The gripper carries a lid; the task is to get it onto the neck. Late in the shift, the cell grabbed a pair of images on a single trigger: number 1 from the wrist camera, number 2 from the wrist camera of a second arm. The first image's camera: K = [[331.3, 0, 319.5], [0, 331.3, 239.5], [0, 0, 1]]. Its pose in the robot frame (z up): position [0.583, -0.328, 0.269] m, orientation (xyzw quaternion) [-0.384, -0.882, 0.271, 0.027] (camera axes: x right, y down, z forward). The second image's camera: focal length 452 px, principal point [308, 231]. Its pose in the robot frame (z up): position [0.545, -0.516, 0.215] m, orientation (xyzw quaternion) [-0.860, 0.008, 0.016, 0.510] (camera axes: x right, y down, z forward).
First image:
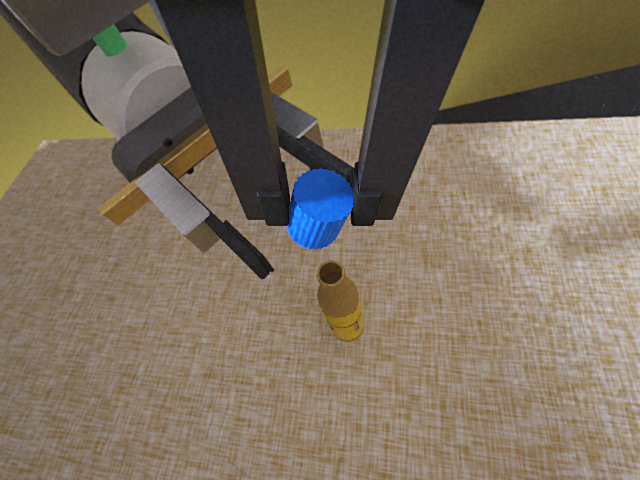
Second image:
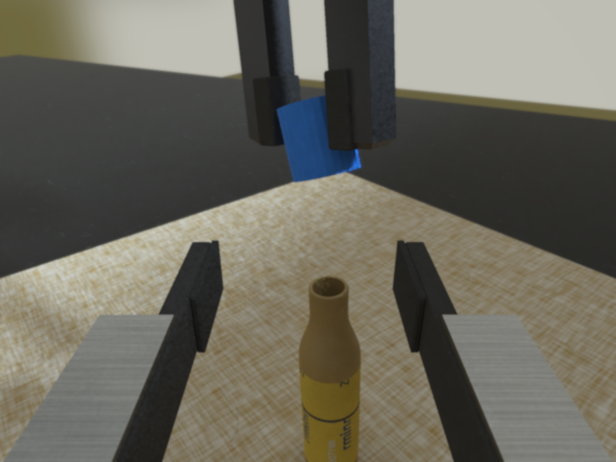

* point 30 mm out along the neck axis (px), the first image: [320, 242]
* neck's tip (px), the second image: [328, 286]
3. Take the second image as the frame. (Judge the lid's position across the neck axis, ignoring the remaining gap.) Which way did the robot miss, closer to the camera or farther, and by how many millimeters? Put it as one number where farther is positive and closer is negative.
-1.6 mm
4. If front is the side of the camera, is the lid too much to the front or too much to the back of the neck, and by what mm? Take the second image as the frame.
Too much to the front, 1.6 mm.
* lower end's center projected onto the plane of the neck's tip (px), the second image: [328, 289]
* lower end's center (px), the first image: [312, 224]
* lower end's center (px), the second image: [327, 174]
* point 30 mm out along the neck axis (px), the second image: [327, 207]
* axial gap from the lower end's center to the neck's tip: 4.18 cm
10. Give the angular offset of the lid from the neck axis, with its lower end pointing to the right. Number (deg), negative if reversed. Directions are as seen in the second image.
+11
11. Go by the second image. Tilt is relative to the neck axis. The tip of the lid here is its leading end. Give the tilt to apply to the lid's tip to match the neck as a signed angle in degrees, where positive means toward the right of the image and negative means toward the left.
-11°
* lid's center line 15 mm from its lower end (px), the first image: [320, 204]
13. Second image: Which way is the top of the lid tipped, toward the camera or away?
away
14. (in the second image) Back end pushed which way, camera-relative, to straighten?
Toward the camera.
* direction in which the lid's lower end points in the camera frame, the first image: [-0.19, 0.42, 0.89]
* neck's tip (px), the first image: [330, 273]
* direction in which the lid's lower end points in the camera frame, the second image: [0.22, 0.96, 0.18]
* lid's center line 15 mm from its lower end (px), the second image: [315, 123]
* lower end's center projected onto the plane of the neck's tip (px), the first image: [328, 271]
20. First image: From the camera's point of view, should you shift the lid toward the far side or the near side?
The near side
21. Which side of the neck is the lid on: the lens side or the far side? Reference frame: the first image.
the far side
